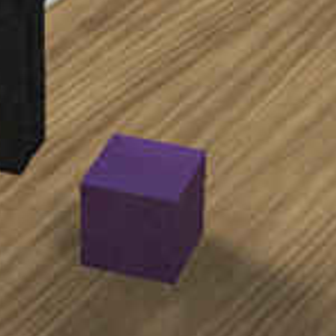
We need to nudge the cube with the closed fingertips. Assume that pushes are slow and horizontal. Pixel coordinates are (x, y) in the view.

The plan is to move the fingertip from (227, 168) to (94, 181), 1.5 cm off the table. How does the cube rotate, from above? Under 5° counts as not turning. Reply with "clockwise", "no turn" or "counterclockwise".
counterclockwise
